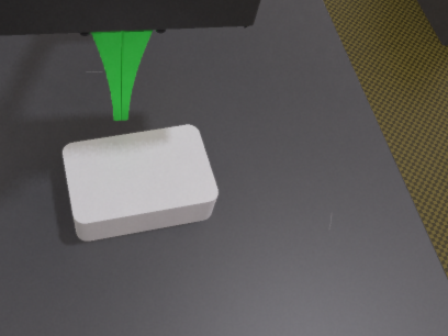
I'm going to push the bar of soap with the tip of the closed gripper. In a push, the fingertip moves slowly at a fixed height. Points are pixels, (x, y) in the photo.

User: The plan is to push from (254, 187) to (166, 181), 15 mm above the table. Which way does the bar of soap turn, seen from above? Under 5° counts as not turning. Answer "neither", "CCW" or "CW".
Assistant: neither
